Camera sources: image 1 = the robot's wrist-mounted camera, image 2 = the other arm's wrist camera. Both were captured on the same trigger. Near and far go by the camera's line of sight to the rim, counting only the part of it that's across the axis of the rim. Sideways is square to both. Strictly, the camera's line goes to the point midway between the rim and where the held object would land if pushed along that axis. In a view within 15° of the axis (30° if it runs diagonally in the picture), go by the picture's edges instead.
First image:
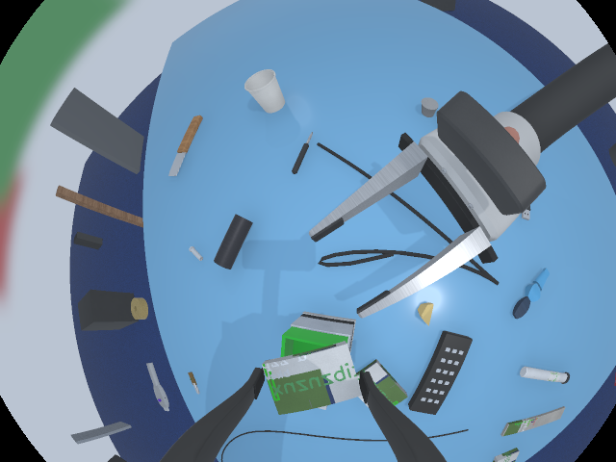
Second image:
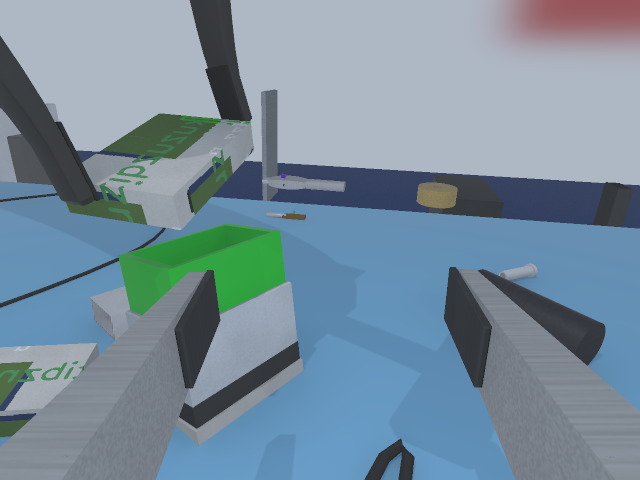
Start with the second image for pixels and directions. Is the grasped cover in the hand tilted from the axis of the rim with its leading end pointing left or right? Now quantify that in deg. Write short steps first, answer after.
Leading end at [172, 178]
10 mm back along its center line: [166, 152]
If it were straight, that would be at [167, 150]
The difference has a component of 1.4 px left
At about 3.01 px/mm, that's 1.4 / 3.01 = 0.5 mm
Its rear end leans asin(0.5 / 10) = 3° that way, so its leading end points right
=> Right, 3°
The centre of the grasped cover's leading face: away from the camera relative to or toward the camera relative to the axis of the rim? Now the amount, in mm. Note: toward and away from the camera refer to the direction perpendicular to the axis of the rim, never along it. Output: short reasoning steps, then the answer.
The second image: leading end at [172, 178], rim at [202, 242]
The first image: leading end at [312, 376], rim at [310, 359]
Let g be the gap along the axis, d the offset away from the second image's camera, and s the offset to the right in the second image
s ≈ -6.8 mm
In the second image it looks 24.2 mm out along the axis: 0.97 g + 0.25 d = 24.2
In the first image it looks 10.2 mm out along the axis: 0.54 g + 0.83 d - 0.16 s = 10.2
Solving: g = 26.6 mm, d = -6.3 mm
=> Toward, 6.3 mm
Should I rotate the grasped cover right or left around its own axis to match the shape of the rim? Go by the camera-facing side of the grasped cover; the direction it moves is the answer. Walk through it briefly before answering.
Across its leading end, its midline runs from [124, 172] to [223, 185]
Matched to the rim, that would run from [141, 163] to [208, 196]
So it's rolled about 24° right
=> Left
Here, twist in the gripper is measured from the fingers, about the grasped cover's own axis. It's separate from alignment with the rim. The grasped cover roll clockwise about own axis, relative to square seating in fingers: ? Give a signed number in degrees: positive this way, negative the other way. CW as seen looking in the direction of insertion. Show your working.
Across its leading end, its midline runs from [124, 172] to [223, 185]
Square in the fingers, that would run from [136, 165] to [212, 193]
So it's rolled about 18° counterclockwise
=> -18
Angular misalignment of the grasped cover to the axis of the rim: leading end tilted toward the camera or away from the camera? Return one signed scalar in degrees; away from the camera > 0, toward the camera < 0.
21
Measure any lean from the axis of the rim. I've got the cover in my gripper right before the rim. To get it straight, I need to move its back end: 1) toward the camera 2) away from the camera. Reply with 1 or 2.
2
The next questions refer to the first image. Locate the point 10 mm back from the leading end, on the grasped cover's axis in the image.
[312, 381]
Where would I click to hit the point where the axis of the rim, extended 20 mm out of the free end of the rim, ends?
[302, 371]
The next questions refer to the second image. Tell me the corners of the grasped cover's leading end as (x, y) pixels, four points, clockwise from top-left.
[70, 213], [166, 141], [254, 151], [181, 231]
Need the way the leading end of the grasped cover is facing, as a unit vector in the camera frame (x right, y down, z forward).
[0.01, 0.80, 0.60]
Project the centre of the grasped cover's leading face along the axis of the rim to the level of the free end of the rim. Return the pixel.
[185, 249]
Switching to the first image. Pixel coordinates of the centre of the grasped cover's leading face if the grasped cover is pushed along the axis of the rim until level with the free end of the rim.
[321, 360]
